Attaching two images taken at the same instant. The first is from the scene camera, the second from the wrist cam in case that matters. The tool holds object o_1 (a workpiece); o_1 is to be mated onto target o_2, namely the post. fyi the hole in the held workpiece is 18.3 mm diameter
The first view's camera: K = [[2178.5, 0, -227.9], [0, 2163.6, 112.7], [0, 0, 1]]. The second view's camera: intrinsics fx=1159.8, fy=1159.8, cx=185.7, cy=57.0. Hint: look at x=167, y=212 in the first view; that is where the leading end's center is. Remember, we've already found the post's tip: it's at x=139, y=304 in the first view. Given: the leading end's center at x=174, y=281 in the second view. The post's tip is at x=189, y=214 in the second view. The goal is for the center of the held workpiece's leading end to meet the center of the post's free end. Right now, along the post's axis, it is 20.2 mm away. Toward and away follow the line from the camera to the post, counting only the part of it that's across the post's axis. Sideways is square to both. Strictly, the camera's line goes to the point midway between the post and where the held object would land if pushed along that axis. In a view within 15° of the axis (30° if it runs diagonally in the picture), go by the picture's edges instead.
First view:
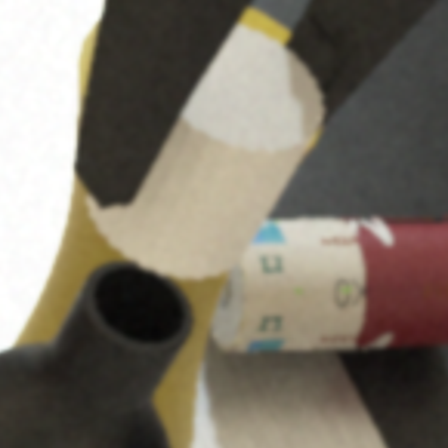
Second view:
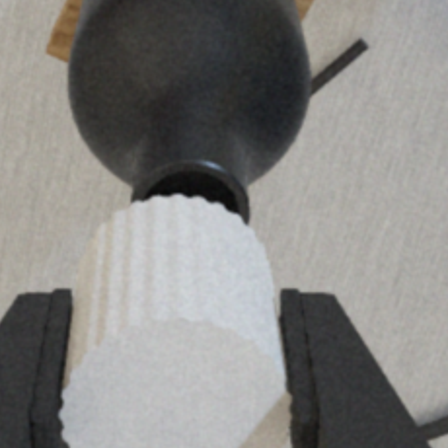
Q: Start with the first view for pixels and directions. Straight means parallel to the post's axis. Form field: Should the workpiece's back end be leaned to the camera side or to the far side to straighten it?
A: The back end should be leaned 2° to the camera side.

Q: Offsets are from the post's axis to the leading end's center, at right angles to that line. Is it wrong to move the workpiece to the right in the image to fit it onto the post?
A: No

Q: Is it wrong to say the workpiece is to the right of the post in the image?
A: Yes

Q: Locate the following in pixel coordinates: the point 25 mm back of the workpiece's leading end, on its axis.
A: x=233, y=89

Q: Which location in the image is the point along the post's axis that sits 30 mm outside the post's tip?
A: x=213, y=176

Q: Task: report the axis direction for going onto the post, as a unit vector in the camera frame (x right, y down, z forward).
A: [-0.21, 0.65, 0.73]

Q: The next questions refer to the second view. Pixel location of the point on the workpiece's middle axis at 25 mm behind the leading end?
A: x=176, y=409

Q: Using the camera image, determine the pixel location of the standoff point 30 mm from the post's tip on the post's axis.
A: x=190, y=344

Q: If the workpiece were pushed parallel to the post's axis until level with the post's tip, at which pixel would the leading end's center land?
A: x=175, y=200

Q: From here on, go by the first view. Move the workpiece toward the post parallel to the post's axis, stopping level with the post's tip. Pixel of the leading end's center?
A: x=120, y=297

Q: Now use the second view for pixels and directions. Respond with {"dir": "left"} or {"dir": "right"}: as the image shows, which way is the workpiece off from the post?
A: {"dir": "left"}

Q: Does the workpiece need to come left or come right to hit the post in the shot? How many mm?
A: Right, 2 mm

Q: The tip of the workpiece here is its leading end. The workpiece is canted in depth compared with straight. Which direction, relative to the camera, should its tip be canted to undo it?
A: Toward the camera

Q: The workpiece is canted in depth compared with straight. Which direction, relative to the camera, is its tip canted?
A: Away from the camera
